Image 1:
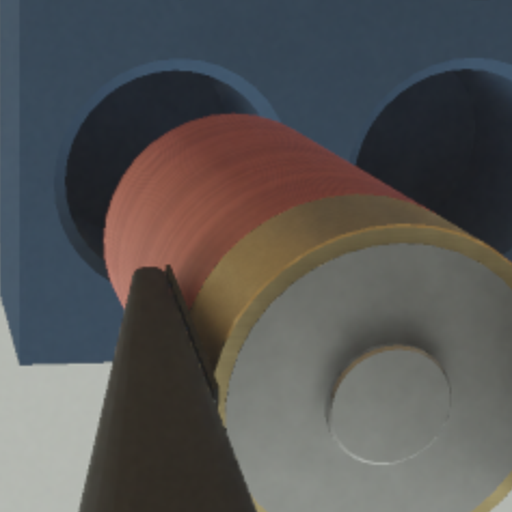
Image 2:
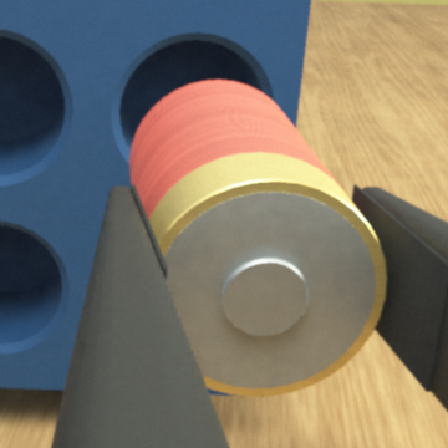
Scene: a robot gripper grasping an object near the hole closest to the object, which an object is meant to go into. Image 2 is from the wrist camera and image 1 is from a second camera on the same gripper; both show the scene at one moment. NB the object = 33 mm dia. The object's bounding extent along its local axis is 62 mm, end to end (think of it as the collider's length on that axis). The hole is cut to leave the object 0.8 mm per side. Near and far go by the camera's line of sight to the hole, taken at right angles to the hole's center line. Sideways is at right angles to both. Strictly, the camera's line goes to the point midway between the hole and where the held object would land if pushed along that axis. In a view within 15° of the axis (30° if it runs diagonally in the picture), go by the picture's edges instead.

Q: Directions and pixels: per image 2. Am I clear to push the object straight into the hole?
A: Yes. It's lined up and straight, so guide it straight in.
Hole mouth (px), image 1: [173, 181]
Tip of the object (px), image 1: [225, 236]
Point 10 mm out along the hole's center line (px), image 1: [187, 194]
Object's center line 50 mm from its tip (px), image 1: [346, 361]
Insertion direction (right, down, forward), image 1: [-0.12, -0.33, 0.94]
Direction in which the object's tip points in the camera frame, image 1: [-0.12, -0.33, 0.94]
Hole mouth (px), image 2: [192, 114]
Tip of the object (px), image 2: [212, 161]
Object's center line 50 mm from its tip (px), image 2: [251, 262]
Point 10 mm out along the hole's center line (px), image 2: [196, 125]
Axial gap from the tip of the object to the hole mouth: 36.5 mm
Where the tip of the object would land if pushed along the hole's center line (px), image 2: [194, 115]
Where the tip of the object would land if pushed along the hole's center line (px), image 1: [171, 179]
